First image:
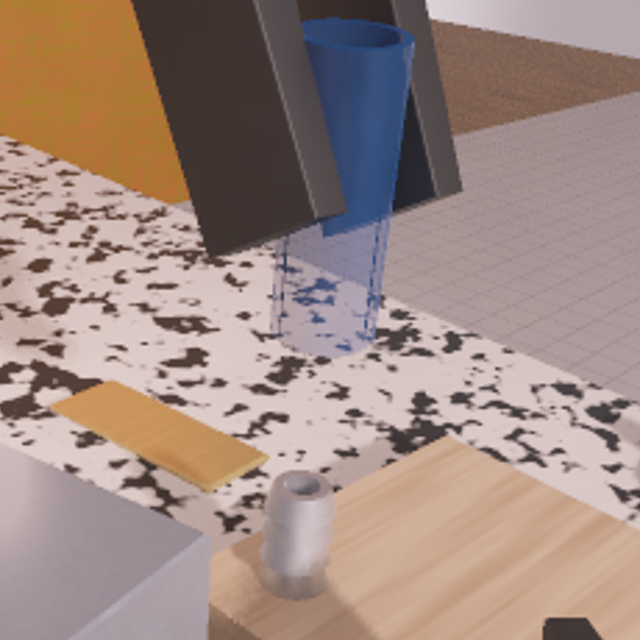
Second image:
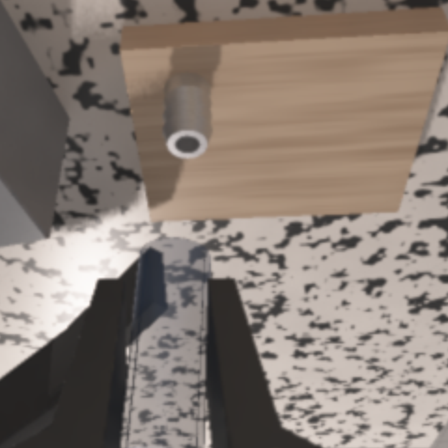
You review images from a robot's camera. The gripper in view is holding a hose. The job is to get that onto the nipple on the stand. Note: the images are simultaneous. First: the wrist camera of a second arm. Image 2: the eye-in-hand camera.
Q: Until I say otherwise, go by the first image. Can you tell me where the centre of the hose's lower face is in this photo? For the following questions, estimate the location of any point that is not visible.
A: x=322, y=332
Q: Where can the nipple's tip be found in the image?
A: x=302, y=485
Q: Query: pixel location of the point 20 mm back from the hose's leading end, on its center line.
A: x=335, y=200
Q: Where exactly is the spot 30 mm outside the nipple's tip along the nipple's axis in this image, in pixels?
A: x=318, y=315
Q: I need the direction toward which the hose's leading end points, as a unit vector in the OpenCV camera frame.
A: [-0.06, 0.81, 0.59]
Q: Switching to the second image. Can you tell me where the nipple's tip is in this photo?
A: x=187, y=144
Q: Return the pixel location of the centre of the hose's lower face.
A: x=175, y=255
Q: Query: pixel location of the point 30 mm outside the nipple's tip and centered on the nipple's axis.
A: x=187, y=248
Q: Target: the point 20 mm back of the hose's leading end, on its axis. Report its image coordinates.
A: x=169, y=344
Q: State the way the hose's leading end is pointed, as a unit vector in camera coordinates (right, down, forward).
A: [0.07, -0.79, 0.60]
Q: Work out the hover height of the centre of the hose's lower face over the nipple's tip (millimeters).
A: 29
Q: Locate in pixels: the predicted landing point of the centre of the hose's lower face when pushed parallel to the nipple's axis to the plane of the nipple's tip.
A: x=176, y=154
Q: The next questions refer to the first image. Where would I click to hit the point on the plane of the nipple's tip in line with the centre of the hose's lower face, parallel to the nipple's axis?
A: x=305, y=500
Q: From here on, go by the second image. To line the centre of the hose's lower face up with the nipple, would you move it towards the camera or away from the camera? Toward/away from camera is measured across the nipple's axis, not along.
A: towards
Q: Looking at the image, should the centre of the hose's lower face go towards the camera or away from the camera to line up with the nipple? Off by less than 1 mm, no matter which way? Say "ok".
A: towards
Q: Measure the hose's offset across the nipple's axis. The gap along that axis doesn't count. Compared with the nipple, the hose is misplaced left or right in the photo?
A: Left
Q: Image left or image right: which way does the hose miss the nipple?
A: Image left
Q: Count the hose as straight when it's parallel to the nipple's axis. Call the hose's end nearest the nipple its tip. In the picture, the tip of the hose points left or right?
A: right
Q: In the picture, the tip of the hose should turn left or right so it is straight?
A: left
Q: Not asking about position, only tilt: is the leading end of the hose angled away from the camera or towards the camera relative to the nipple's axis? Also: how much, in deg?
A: 3° towards
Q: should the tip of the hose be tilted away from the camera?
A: yes
